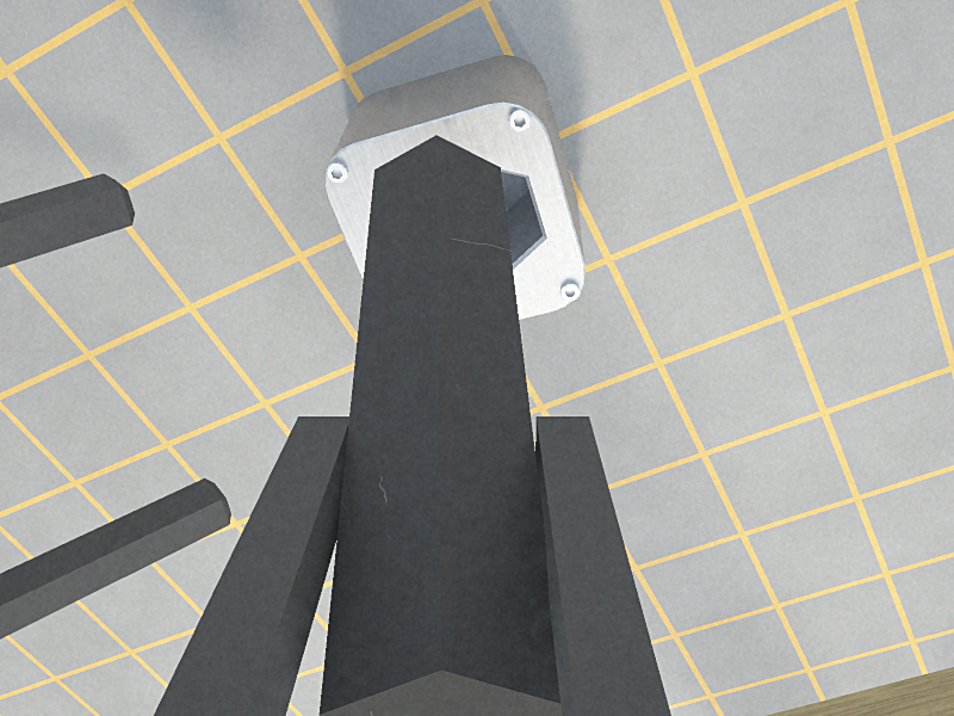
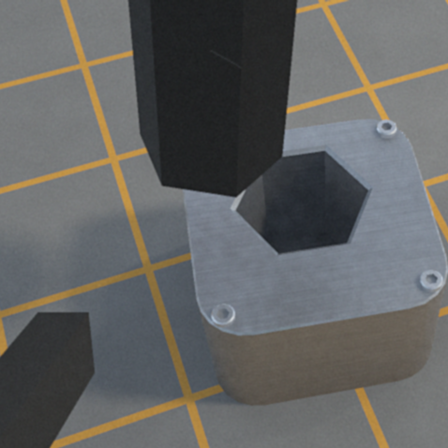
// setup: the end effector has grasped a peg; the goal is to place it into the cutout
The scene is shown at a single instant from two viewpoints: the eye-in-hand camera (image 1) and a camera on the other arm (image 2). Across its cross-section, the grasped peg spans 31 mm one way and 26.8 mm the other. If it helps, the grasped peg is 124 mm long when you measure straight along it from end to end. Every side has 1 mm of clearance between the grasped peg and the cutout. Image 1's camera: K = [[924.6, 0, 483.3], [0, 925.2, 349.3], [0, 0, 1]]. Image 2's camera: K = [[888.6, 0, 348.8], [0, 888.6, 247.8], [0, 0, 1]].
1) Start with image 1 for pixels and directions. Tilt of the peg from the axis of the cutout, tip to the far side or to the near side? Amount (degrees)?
5° to the near side

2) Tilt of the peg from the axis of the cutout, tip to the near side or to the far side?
near side

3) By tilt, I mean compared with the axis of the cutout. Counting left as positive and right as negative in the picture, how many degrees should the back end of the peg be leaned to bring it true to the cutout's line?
5°

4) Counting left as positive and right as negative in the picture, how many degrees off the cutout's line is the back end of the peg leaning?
-5°

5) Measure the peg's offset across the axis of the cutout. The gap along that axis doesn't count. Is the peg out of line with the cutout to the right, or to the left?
left

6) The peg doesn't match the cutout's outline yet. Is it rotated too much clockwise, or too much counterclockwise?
It's rotated too much clockwise.

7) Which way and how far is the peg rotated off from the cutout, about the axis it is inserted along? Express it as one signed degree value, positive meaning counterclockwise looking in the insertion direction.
-17°

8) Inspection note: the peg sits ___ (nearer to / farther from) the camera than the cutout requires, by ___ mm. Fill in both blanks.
Nearer to, 16.8 mm

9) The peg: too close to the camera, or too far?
Too close
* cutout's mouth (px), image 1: [479, 223]
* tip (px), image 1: [438, 200]
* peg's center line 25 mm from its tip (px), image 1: [439, 264]
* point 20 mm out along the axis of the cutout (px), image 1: [475, 260]
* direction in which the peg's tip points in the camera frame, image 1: [-0.04, -0.63, 0.78]
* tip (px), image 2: [211, 145]
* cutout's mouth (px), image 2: [302, 197]
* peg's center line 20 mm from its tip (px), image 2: [211, 75]
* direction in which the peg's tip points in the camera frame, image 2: [-0.12, 0.60, 0.79]
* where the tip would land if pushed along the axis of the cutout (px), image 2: [223, 216]
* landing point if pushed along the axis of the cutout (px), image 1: [447, 154]

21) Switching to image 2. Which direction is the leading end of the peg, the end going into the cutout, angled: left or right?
left

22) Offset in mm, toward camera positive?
3.3 mm

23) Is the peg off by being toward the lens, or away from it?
Toward the lens, 3.3 mm.
